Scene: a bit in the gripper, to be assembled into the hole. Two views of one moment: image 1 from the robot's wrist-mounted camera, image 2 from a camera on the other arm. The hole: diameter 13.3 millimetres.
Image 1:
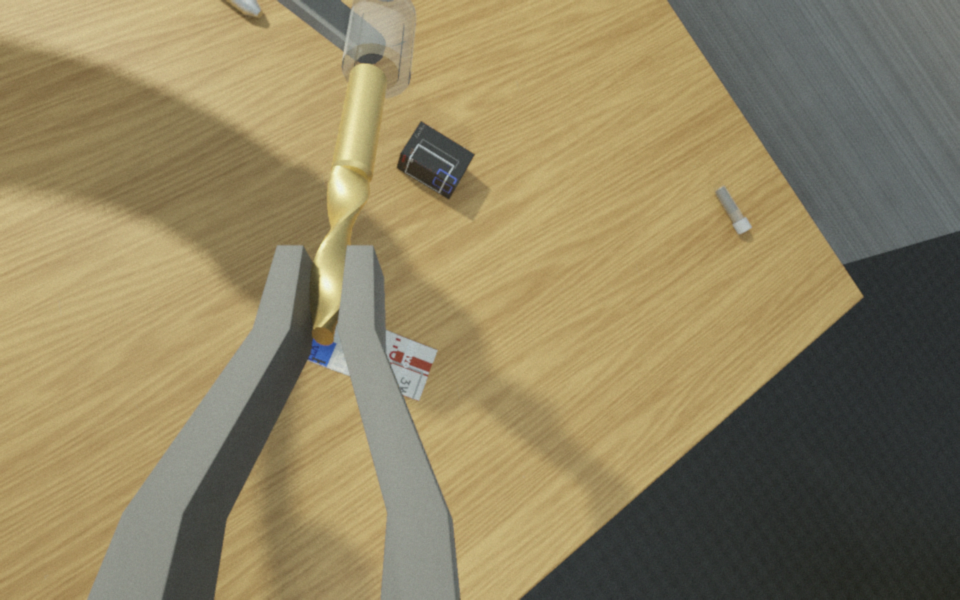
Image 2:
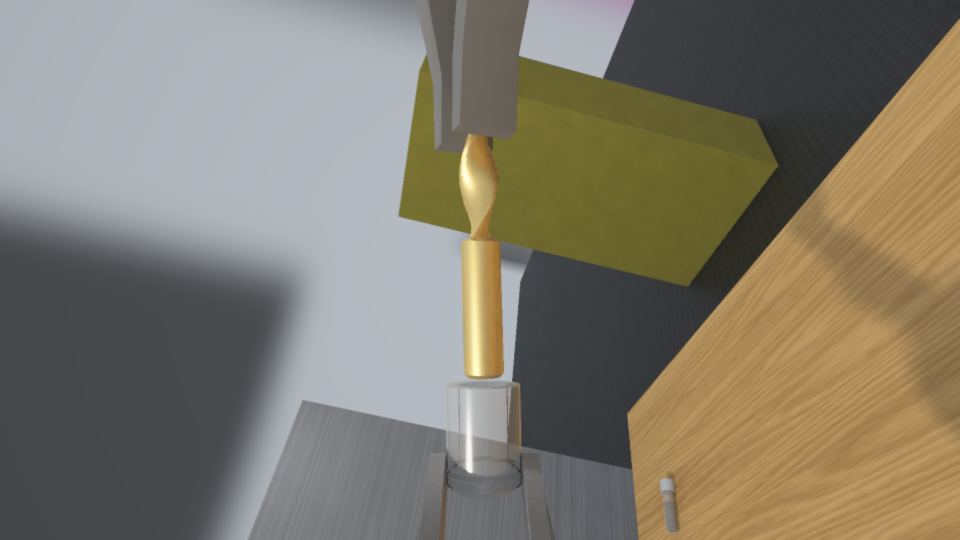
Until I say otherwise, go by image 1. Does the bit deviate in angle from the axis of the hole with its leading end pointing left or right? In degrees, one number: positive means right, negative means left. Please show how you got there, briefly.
Leading end at [369, 76]
50 mm back along its center line: [344, 217]
If it were straight, that would be at [348, 219]
The difference has a component of 4.8 px left
At about 4.13 px/mm, that's 4.8 / 4.13 = 1.2 mm
Its tail end leans asin(1.2 / 50) = 1° that way, so its leading end points right
Answer: 1
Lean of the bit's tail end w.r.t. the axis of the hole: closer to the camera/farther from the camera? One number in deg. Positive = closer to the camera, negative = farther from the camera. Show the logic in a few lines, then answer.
Leading end at [369, 76]
50 mm back along its center line: [344, 217]
If it were straight, that would be at [348, 219]
The difference has a component of 1.7 px closer to the camera
At about 2.2 px/mm, that's 1.7 / 2.2 = 0.8 mm
Its tail end leans asin(0.8 / 50) = 1° that way, so its leading end points farther from the camera
Answer: 1
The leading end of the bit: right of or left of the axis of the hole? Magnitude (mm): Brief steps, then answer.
Leading end at [369, 76], hole at [376, 72]
Gap along the axis ≈ 2.2 mm
Pushed straight in, it lands at [369, 71]
Its miss has a component of 6.8 px left
Scale that way ≈ 3.53 px/mm
Offset = 6.8 / 3.53 = 1.9 mm
Answer: Left, 1.9 mm
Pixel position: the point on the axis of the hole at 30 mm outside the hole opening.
[365, 152]
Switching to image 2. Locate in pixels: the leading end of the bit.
[484, 377]
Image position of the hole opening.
[482, 384]
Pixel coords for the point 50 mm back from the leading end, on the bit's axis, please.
[479, 192]
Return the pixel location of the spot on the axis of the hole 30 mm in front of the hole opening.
[481, 274]
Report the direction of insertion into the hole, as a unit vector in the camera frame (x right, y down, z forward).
[0.01, 1.00, -0.08]
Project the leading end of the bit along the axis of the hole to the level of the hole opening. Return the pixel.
[484, 385]
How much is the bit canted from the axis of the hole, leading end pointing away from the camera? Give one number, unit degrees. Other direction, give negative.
1
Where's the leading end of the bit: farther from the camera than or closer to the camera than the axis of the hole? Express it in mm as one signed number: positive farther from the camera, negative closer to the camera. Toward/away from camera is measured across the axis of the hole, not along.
-1.9
